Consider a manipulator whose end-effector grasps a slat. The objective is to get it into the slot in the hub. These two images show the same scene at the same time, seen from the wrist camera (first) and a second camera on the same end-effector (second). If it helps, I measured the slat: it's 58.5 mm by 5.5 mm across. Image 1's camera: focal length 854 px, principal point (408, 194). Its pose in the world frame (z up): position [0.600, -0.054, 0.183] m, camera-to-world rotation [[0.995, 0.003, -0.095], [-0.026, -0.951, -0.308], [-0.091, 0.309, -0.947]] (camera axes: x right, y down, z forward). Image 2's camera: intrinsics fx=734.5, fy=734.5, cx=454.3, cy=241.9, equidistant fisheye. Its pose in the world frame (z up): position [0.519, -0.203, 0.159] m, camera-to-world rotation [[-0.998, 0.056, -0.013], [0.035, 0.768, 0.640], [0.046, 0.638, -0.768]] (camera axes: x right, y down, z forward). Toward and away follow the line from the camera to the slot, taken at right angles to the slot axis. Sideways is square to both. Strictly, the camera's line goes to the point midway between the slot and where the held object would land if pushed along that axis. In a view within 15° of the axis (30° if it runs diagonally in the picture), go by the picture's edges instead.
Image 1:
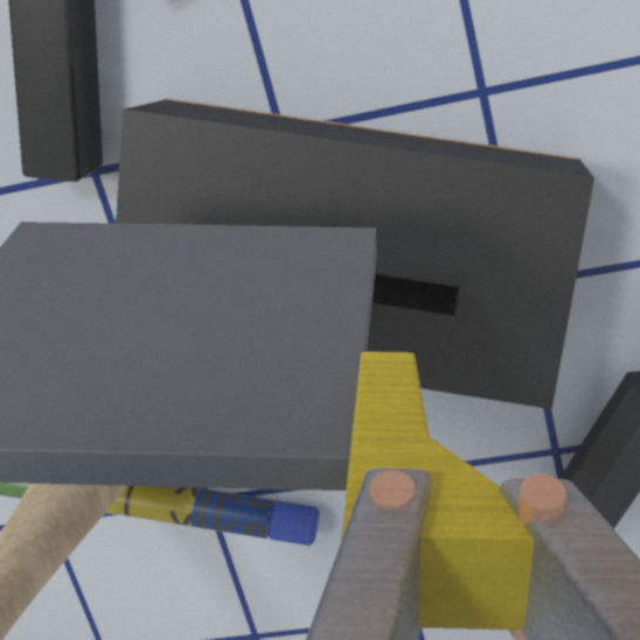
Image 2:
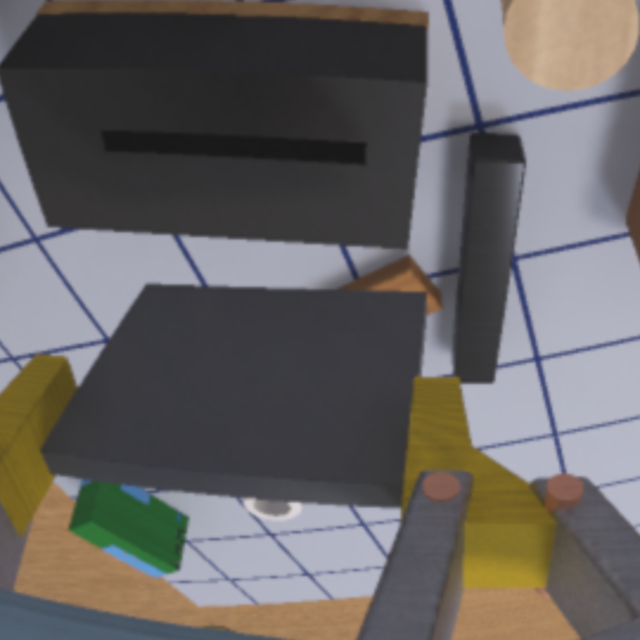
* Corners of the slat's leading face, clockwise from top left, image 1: (21, 220), (376, 227), (376, 255), (28, 249)
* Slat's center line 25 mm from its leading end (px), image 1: (157, 332)
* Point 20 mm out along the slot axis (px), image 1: (290, 312)
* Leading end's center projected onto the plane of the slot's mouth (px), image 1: (246, 202)
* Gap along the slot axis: 29.5 mm
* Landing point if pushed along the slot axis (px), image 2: (298, 197)
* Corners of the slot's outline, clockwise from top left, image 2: (101, 131), (365, 143), (364, 165), (106, 152)
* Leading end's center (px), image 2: (281, 298)
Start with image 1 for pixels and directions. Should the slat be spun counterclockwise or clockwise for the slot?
Clockwise
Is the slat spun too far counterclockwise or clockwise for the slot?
Counterclockwise
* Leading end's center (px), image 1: (200, 238)
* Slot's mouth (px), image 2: (229, 147)
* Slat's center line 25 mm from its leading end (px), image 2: (250, 378)
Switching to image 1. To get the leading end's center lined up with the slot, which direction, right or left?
Right
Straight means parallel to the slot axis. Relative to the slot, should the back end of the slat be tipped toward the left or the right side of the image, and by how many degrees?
Toward the left side, 3 degrees
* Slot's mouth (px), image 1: (311, 279)
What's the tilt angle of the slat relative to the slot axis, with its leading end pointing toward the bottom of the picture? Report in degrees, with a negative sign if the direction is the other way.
-18
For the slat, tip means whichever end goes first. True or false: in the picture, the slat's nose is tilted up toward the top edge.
True
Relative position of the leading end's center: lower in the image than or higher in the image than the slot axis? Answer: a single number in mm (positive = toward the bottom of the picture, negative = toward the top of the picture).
-15.7
